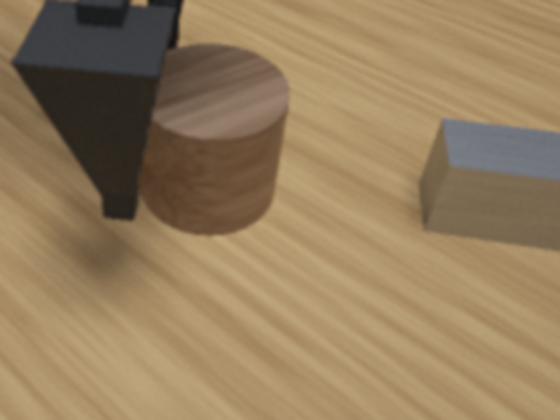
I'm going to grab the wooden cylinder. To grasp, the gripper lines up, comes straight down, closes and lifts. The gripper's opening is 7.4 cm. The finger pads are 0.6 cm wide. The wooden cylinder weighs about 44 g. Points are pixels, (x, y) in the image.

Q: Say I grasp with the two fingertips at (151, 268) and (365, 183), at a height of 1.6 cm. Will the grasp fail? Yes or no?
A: Yes
